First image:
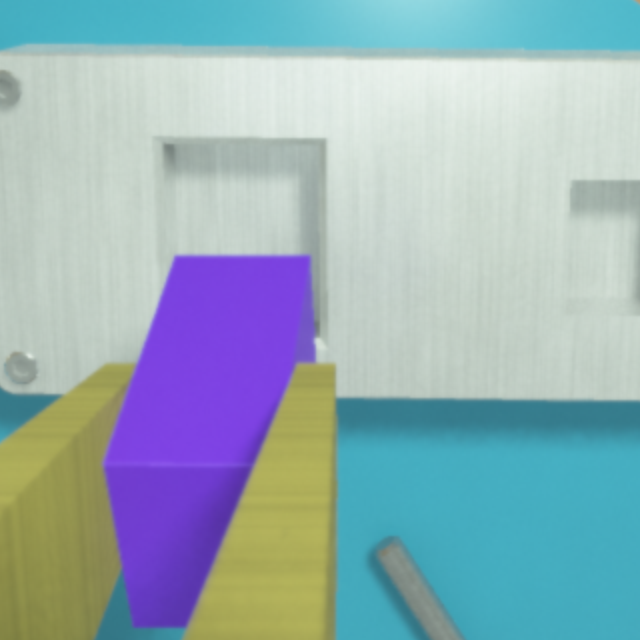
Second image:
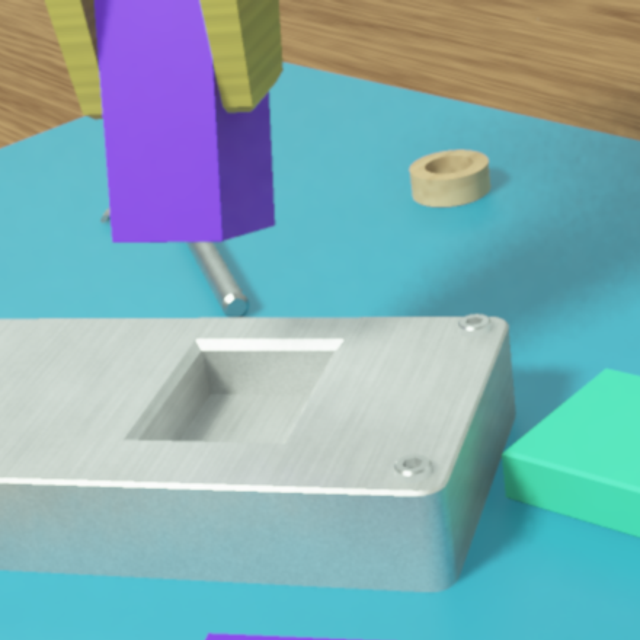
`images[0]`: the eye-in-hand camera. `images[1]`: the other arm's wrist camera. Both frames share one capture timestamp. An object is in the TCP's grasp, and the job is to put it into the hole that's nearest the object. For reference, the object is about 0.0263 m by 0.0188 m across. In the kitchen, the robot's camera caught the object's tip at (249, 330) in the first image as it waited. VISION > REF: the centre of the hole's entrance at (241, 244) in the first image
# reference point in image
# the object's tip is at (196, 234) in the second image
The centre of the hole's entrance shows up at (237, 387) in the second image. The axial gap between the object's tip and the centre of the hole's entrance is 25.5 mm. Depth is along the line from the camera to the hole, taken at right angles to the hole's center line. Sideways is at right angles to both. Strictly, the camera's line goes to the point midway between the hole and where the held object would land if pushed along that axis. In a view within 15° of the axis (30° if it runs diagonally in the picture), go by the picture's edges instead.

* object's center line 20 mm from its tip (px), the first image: (229, 423)
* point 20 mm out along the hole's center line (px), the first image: (222, 277)
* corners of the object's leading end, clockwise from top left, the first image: (175, 253), (310, 254), (318, 401), (193, 400)
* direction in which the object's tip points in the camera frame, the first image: [0.01, -0.51, 0.86]
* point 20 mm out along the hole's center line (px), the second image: (216, 280)
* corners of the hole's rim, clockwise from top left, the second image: (200, 342), (334, 343), (279, 438), (133, 435)
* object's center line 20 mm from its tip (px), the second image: (189, 109)
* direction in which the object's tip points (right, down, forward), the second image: [0.04, 0.96, 0.27]
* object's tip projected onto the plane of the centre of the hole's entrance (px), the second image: (223, 369)
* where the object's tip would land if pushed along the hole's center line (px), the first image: (270, 281)

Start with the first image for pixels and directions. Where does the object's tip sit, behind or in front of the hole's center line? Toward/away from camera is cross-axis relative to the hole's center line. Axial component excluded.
behind

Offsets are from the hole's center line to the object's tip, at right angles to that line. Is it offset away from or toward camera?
Away

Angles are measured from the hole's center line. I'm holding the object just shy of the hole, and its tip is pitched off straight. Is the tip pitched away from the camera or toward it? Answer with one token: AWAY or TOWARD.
TOWARD

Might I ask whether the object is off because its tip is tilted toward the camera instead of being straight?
Yes

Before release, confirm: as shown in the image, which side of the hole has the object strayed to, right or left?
Right
